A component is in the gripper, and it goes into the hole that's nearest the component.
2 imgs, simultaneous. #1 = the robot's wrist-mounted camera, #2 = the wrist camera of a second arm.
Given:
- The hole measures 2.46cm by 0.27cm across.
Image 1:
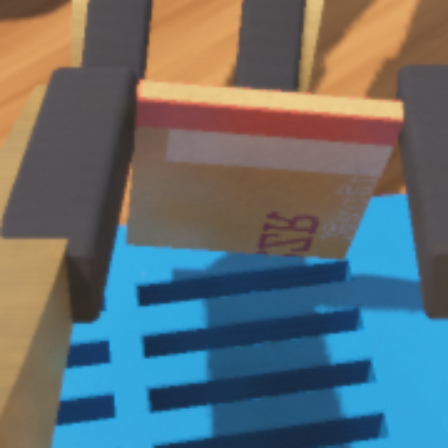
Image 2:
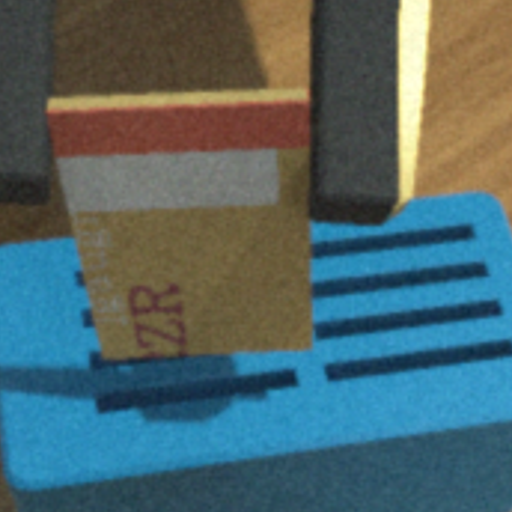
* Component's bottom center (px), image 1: (236, 244)
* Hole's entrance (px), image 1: (246, 281)
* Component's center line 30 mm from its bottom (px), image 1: (270, 110)
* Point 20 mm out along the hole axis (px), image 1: (253, 180)
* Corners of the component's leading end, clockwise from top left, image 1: (126, 227), (343, 243), (343, 260), (125, 245)
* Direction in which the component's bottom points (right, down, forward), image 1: [-0.15, 0.54, 0.83]
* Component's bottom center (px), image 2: (207, 349)
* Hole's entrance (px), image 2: (196, 389)
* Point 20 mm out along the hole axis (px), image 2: (193, 281)
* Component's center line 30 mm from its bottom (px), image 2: (179, 118)
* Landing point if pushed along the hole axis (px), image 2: (208, 388)
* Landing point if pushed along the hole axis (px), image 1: (233, 282)
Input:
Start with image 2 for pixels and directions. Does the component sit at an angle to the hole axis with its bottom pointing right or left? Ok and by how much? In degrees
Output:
Right, 4.3 degrees
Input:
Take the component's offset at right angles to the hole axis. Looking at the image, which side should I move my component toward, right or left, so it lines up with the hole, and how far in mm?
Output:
Left, 1.4 mm
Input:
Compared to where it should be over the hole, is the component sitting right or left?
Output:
right
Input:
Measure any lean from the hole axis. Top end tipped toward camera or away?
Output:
away
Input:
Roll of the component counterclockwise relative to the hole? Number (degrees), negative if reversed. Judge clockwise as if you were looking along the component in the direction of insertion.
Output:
-9.8
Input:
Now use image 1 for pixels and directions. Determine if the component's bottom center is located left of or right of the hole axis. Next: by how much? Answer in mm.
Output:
Left, 1.4 mm
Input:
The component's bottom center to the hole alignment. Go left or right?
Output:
Right
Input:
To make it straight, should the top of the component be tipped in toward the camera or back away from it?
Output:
It should be tipped 8.5 degrees back away from the camera.
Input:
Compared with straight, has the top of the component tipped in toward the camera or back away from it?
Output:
It has tipped 8.5 degrees in toward the camera.
